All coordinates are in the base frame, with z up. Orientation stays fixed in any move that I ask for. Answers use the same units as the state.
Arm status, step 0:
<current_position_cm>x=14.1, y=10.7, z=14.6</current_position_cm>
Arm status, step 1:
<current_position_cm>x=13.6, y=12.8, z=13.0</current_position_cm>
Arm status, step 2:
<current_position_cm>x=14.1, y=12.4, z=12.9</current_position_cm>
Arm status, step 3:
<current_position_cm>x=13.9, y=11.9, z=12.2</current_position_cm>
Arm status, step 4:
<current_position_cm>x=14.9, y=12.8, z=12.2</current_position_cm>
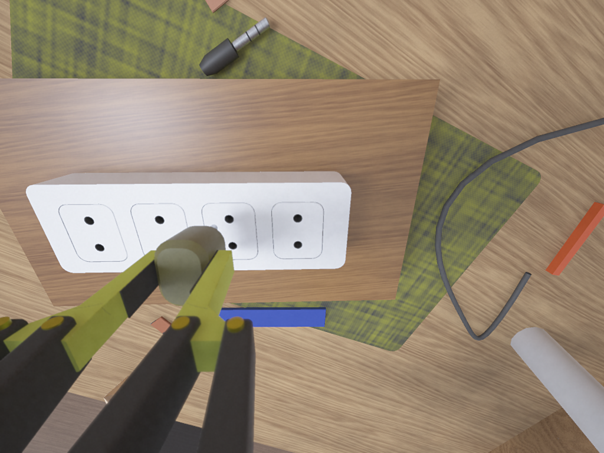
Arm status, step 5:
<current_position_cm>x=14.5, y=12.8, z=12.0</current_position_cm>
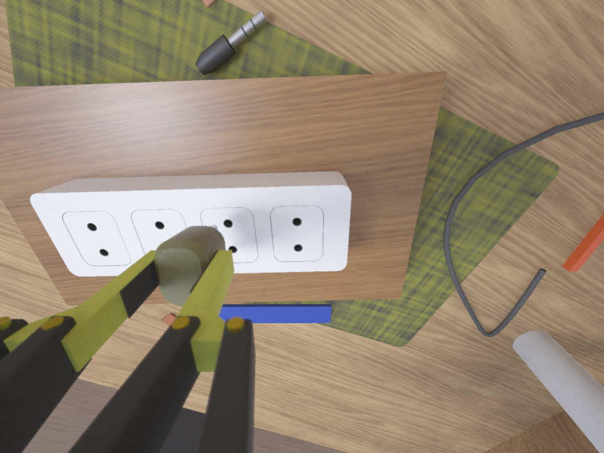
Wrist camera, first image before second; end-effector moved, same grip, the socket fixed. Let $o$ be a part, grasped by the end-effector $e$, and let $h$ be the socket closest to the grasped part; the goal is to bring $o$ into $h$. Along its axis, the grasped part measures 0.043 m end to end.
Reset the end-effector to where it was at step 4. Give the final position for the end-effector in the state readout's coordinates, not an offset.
x=14.9, y=12.8, z=12.2

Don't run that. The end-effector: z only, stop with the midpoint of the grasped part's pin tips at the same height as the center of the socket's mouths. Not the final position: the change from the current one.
x=0.0, y=0.0, z=-1.2

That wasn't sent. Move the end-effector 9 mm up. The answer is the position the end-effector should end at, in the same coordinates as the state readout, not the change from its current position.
x=14.5, y=12.8, z=12.9
